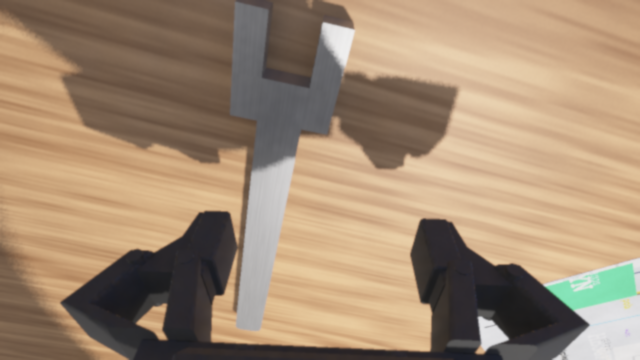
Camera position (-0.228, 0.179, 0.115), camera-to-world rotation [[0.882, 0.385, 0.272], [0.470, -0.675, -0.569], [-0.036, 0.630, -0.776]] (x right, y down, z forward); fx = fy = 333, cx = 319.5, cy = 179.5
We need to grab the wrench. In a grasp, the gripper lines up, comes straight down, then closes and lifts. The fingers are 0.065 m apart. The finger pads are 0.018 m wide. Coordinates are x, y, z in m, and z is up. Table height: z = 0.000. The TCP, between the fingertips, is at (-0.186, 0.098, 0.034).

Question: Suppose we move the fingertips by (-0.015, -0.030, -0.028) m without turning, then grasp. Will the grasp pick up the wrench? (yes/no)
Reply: yes

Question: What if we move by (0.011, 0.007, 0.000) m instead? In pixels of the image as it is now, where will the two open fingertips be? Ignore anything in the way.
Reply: (268, 229) and (450, 236)

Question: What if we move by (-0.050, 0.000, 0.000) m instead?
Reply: (86, 176) and (287, 183)
